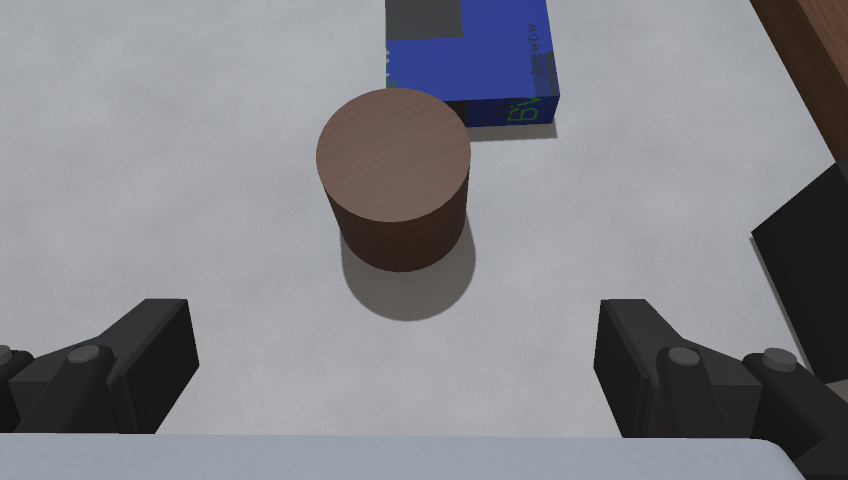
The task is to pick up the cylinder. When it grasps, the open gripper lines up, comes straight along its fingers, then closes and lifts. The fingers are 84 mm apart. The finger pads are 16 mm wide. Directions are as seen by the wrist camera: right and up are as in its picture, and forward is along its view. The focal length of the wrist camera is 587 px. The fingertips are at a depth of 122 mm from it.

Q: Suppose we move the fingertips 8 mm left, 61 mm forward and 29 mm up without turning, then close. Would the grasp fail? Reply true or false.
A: true
